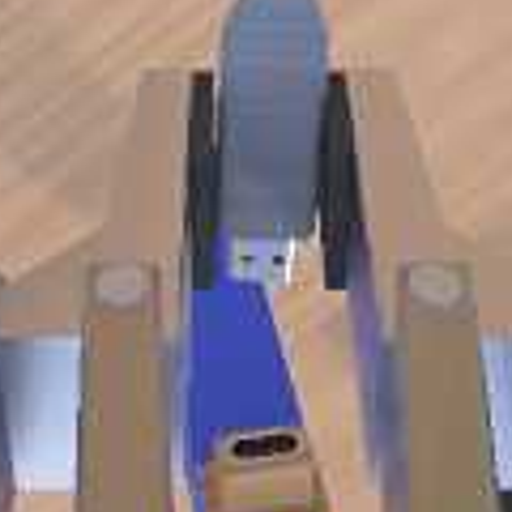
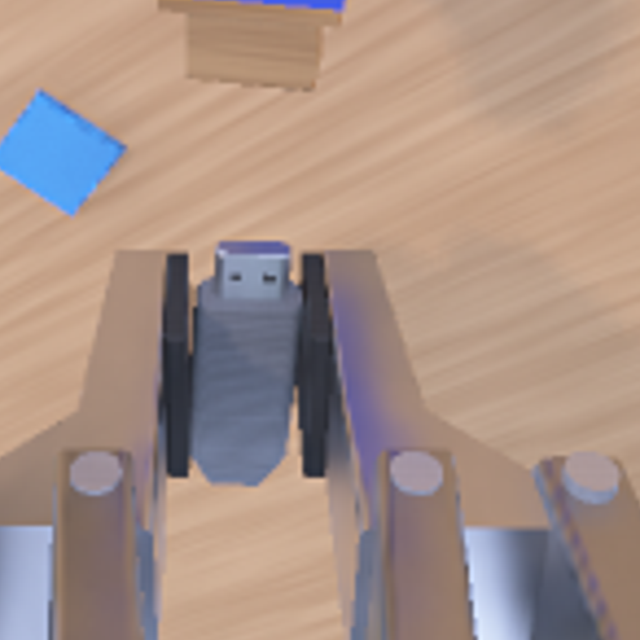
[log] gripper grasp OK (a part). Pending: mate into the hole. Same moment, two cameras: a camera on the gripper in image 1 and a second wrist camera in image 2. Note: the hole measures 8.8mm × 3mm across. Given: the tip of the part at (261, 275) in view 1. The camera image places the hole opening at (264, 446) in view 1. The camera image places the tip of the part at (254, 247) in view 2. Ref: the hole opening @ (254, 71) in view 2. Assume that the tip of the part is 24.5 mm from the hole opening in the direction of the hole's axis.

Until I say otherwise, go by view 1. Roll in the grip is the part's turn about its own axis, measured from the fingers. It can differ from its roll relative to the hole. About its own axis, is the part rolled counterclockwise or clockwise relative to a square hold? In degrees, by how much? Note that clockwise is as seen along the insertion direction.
Counterclockwise, 0.2°

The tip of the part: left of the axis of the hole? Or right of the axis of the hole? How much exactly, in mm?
Left, 1.1 mm

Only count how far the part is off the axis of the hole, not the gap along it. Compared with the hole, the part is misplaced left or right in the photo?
Left

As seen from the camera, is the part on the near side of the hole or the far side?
far

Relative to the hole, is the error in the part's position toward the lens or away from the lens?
Away from the lens

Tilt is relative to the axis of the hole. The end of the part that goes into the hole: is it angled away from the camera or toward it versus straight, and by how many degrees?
Toward the camera, 5.1°

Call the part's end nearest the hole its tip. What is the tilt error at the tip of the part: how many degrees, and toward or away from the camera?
5.1° toward the camera

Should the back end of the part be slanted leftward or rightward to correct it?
It should be slanted leftward.

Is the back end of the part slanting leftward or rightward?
It slants rightward.

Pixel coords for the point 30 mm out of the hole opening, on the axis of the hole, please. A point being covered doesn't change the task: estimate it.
(270, 268)

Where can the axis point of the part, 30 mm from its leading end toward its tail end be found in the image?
(274, 59)

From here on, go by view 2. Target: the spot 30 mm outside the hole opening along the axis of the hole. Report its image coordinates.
(245, 316)

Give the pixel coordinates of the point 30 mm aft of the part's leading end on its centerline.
(238, 427)

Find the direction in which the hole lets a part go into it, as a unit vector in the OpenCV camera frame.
[0.00, -0.86, -0.51]

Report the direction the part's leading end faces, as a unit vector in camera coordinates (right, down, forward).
[0.03, -0.81, -0.59]

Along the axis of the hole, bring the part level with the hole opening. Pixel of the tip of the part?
(261, 46)

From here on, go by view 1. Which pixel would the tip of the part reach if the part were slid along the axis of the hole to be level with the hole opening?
(257, 416)
